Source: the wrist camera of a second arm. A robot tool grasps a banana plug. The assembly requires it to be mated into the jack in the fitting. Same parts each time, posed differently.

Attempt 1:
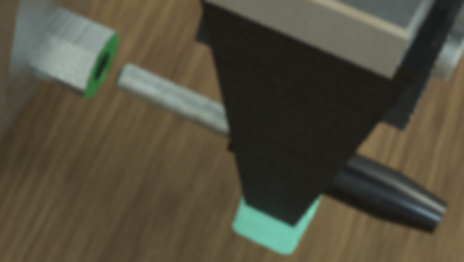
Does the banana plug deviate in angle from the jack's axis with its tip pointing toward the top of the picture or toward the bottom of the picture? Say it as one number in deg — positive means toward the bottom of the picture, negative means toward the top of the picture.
0

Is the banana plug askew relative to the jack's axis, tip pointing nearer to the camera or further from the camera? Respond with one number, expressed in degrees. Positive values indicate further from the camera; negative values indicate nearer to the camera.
0
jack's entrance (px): (101, 66)
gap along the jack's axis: 3 mm

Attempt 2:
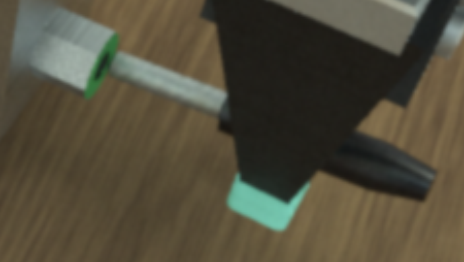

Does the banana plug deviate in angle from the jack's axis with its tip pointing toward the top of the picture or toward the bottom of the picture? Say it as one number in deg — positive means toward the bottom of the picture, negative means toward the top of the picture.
3

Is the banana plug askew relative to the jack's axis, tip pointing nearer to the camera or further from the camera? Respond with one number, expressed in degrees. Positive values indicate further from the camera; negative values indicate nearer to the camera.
4
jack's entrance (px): (101, 66)
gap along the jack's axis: 0 mm

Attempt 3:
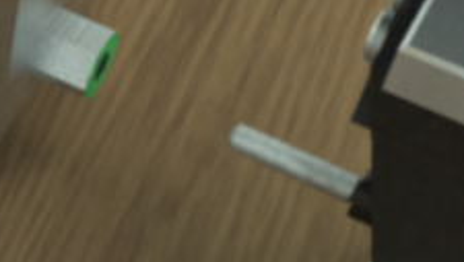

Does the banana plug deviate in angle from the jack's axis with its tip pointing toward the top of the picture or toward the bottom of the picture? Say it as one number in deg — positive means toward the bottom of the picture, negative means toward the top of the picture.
0

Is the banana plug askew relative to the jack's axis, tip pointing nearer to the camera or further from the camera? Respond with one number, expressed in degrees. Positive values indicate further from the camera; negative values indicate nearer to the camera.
0
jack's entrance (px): (101, 66)
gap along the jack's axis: 21 mm

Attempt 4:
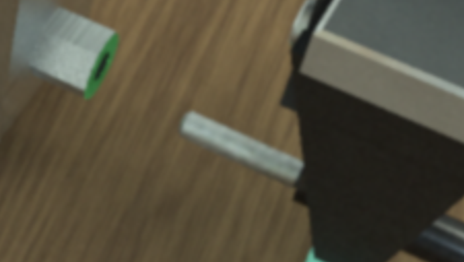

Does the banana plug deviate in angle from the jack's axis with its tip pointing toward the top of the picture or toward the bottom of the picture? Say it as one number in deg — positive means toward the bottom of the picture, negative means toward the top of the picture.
0

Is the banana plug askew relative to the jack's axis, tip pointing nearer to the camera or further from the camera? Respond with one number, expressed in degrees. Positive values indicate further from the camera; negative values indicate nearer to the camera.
0
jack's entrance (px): (101, 66)
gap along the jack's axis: 13 mm

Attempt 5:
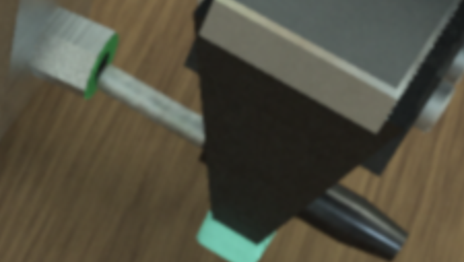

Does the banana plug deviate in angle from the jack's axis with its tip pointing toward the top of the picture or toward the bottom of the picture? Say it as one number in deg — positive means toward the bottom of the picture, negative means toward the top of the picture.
-6

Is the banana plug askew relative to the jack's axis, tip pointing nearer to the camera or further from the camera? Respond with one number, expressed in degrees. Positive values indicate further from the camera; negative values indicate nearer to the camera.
-2
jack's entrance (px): (101, 66)
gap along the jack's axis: 0 mm
